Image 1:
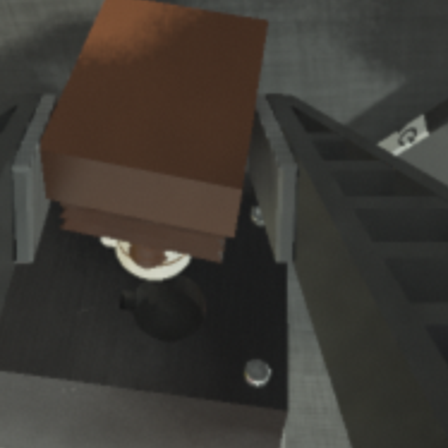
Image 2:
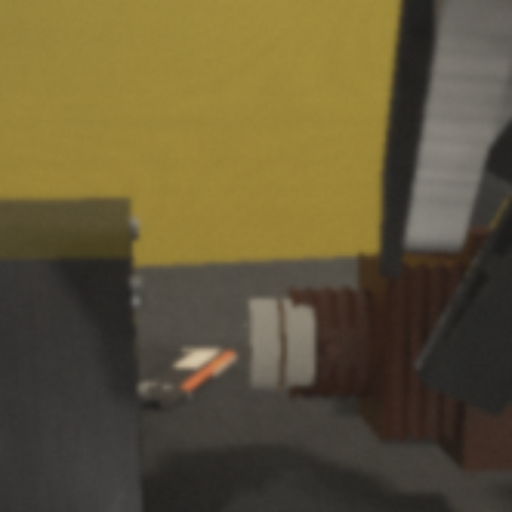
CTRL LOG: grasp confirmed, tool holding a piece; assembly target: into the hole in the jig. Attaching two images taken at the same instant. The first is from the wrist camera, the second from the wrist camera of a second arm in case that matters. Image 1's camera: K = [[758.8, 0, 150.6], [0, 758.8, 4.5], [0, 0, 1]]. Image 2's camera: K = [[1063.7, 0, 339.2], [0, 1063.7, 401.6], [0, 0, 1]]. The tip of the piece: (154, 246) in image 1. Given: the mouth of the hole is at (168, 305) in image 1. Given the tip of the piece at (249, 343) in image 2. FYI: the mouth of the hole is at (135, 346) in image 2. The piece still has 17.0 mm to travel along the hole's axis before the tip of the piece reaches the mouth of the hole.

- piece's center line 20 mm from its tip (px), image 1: (159, 171)
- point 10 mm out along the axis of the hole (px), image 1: (169, 275)
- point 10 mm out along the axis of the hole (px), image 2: (204, 344)
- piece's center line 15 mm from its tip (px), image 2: (346, 343)
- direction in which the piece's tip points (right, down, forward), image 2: [-0.99, 0.02, -0.15]
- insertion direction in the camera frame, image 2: [-0.98, 0.04, -0.18]
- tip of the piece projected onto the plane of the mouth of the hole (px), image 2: (135, 347)
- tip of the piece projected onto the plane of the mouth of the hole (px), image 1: (154, 299)
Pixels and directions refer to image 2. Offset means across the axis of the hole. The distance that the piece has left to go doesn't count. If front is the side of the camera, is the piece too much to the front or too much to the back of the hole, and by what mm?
Too much to the back, 3.0 mm.
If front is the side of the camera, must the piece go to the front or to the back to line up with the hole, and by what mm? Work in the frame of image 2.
To the front, 3.0 mm.
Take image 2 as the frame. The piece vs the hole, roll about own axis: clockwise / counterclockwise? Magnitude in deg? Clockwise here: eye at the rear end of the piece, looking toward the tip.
5 deg clockwise
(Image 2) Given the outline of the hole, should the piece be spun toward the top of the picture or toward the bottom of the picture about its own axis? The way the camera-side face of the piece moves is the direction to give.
down
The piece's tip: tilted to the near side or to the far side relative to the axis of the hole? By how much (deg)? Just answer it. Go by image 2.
2 deg to the far side
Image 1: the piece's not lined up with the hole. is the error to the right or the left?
to the left
